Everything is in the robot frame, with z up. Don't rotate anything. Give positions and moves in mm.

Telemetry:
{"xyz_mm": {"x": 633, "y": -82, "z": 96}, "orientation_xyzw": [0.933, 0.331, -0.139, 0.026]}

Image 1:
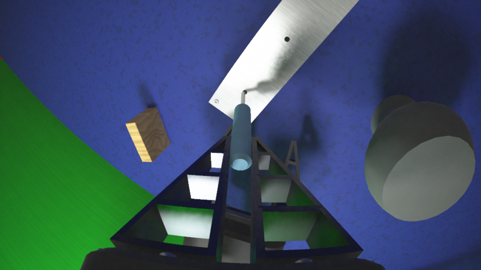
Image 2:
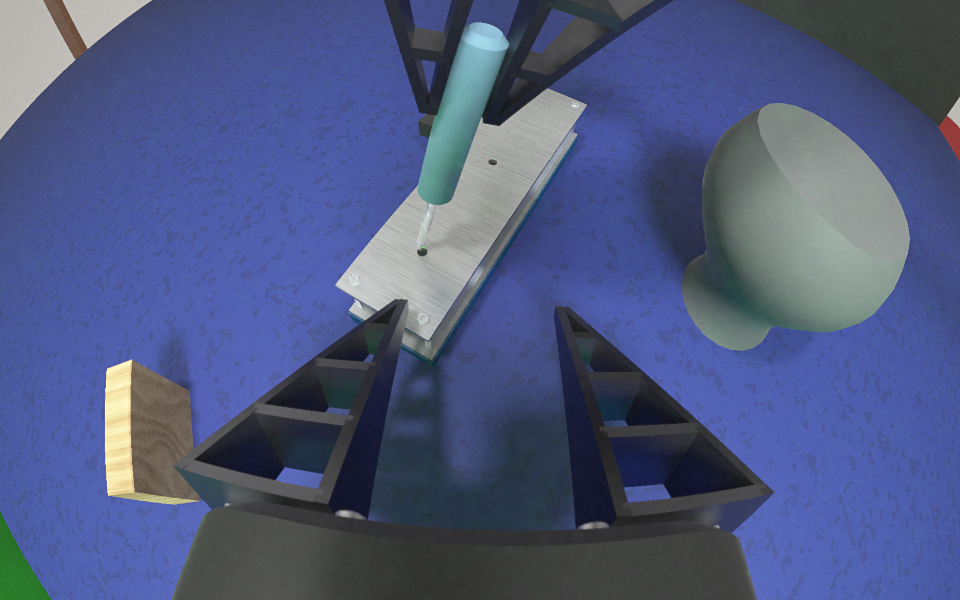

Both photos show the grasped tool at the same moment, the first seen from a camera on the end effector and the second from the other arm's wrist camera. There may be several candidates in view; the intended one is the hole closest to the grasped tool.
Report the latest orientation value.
[0.933, 0.331, -0.139, 0.026]
